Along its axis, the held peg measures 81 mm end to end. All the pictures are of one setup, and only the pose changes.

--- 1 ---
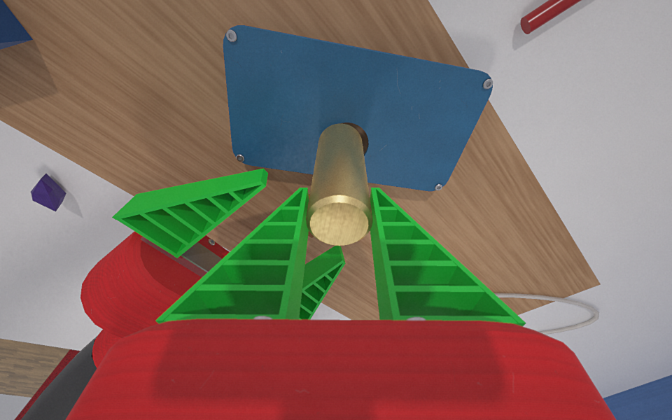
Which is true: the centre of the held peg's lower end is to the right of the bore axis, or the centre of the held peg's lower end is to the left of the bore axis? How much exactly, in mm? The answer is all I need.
left, 4.1 mm
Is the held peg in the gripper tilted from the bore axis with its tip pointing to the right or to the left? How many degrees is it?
right, 1 degree
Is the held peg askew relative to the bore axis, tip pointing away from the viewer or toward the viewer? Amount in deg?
toward, 2 degrees
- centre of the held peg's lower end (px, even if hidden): (340, 143)
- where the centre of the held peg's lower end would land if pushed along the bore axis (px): (340, 143)
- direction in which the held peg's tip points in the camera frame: [0.02, -0.63, 0.77]

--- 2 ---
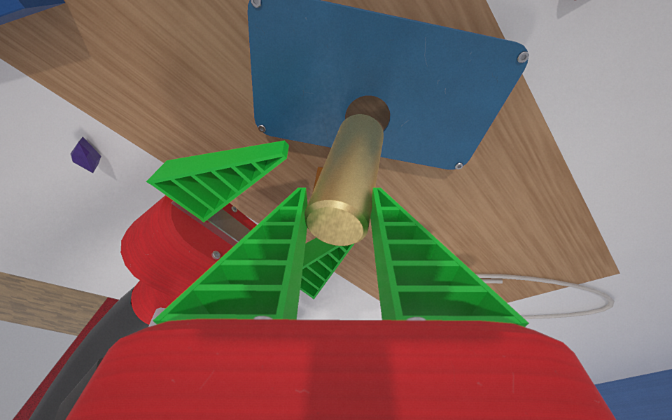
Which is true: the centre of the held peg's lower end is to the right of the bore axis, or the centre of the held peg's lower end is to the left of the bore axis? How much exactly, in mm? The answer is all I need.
left, 3.8 mm
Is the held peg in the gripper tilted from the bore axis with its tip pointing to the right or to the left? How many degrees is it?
right, 7 degrees
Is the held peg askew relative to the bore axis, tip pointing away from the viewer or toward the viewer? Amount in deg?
toward, 2 degrees
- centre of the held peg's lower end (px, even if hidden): (361, 134)
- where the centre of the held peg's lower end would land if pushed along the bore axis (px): (361, 125)
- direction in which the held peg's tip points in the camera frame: [0.21, -0.70, 0.68]

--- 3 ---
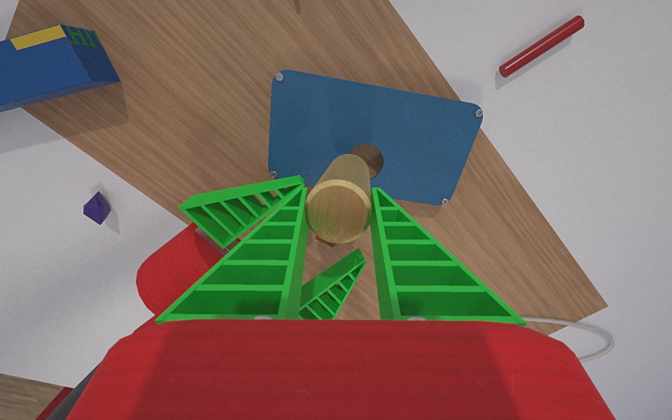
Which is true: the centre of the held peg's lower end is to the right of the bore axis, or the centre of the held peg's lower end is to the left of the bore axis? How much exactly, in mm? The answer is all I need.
left, 13.4 mm
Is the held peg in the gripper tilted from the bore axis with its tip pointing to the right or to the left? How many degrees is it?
right, 4 degrees
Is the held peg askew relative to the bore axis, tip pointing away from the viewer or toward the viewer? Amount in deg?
away, 8 degrees
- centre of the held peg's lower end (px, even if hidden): (348, 174)
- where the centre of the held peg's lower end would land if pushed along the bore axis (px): (347, 163)
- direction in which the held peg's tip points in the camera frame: [0.11, -0.34, 0.93]

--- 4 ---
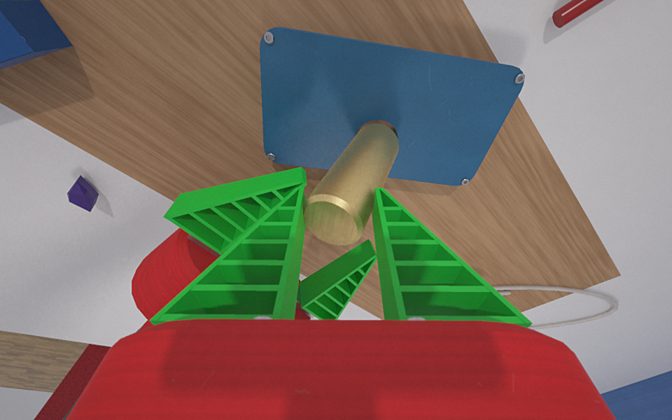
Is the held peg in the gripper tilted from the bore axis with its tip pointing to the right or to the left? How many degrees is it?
right, 20 degrees
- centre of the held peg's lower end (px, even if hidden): (377, 144)
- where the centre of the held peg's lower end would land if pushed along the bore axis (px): (375, 138)
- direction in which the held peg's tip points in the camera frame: [0.37, -0.61, 0.70]

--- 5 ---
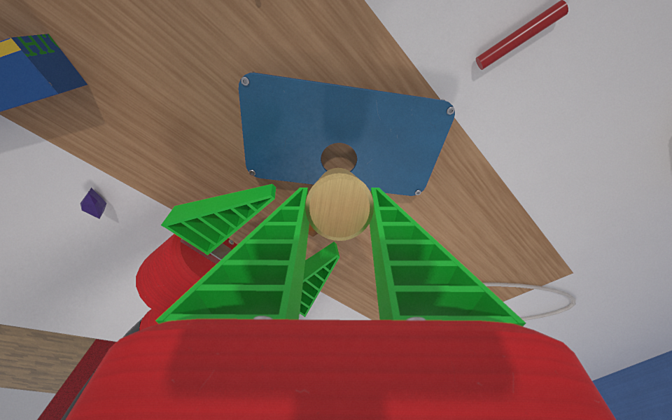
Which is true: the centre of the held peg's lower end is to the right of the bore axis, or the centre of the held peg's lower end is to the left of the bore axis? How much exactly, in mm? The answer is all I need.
left, 0.5 mm
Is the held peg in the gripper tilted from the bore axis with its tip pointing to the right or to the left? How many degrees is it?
left, 1 degree
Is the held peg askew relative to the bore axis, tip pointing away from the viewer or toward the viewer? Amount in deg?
away, 27 degrees
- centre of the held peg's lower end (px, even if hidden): (338, 188)
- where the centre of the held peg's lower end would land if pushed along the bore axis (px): (338, 164)
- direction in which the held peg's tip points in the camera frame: [0.00, -0.19, 0.98]

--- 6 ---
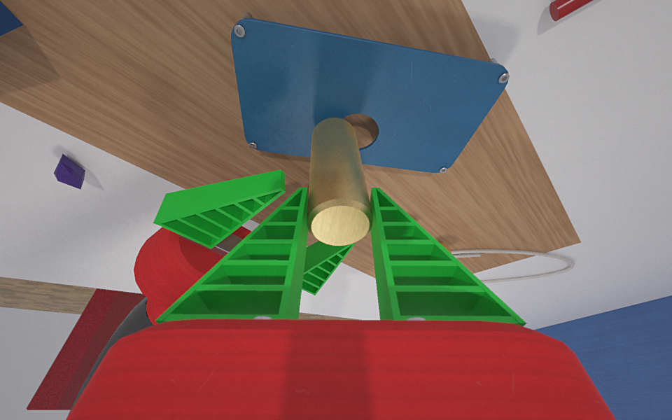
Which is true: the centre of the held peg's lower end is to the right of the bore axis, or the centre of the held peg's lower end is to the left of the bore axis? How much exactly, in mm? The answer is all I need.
left, 15.4 mm
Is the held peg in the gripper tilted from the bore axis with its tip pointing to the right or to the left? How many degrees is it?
left, 3 degrees
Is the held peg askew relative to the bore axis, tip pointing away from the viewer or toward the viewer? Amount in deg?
away, 9 degrees
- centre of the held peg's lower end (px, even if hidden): (333, 137)
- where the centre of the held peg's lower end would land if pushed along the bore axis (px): (334, 130)
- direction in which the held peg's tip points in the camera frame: [-0.04, -0.68, 0.73]

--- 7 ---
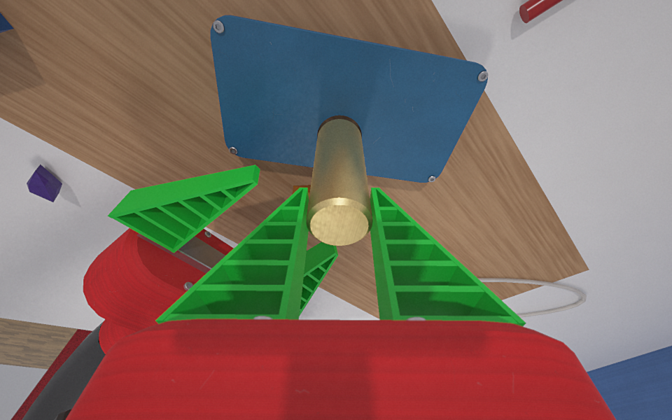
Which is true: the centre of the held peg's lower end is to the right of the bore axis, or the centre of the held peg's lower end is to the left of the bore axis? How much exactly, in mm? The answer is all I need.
0.0 mm
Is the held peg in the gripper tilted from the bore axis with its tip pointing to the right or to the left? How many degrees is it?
0 degrees
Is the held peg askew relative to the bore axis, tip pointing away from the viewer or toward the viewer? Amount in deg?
0 degrees
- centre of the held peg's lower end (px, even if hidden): (339, 139)
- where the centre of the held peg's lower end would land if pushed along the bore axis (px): (339, 137)
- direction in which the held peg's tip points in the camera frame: [0.01, -0.67, 0.74]

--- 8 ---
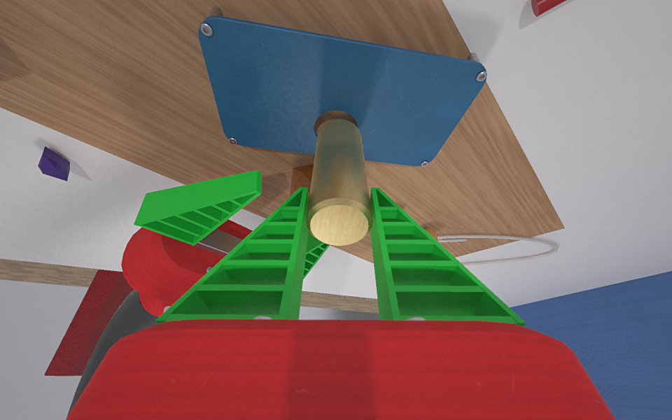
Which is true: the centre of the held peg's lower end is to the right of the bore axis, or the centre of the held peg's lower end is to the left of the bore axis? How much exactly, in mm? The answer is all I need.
right, 2.4 mm
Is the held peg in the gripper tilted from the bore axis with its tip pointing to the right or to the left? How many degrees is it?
0 degrees
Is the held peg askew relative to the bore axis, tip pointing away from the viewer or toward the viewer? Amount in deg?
away, 16 degrees
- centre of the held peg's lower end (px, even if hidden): (339, 139)
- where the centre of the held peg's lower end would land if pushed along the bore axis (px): (339, 129)
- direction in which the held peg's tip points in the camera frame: [0.01, -0.67, 0.74]
